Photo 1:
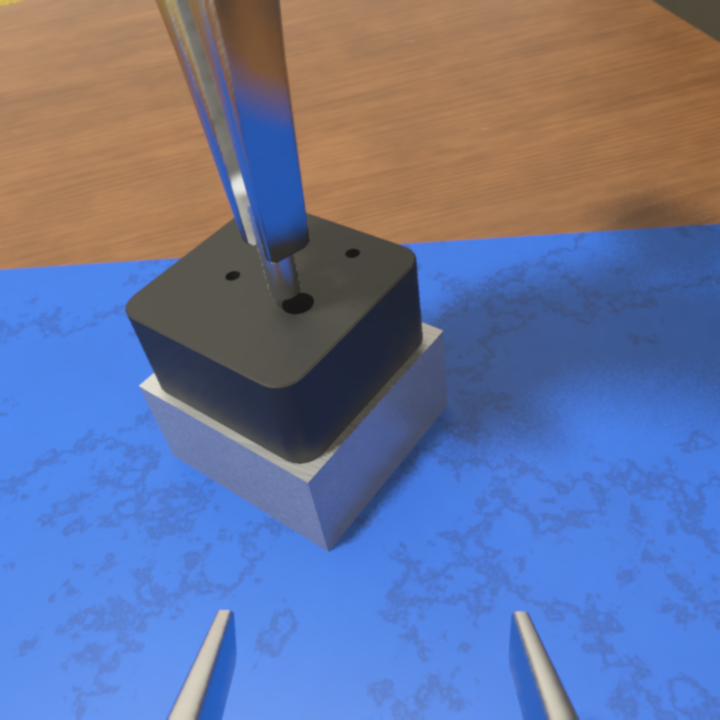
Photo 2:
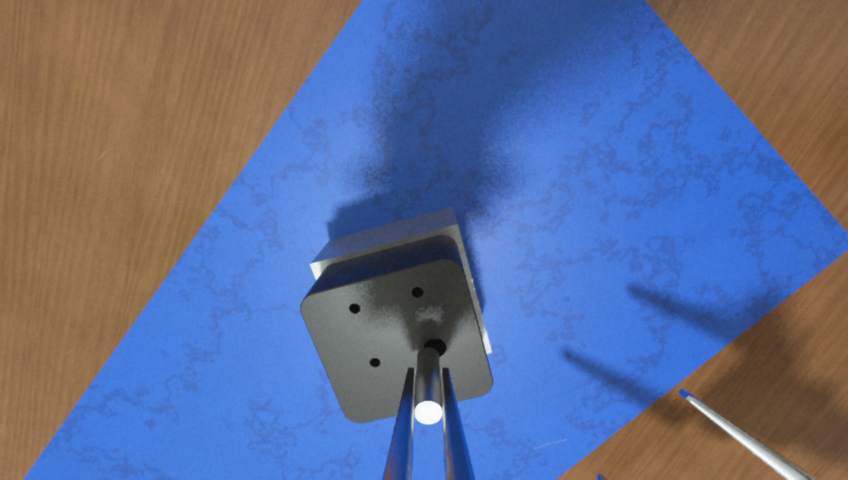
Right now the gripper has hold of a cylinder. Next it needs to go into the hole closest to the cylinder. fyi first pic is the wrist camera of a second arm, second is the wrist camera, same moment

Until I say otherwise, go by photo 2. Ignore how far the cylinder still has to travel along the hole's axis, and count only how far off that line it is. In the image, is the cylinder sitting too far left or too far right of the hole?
Left
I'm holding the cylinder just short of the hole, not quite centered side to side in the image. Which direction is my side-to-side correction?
Rightward.
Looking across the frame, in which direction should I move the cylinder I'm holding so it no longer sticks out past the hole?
To the right.
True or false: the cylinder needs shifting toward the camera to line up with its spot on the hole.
True
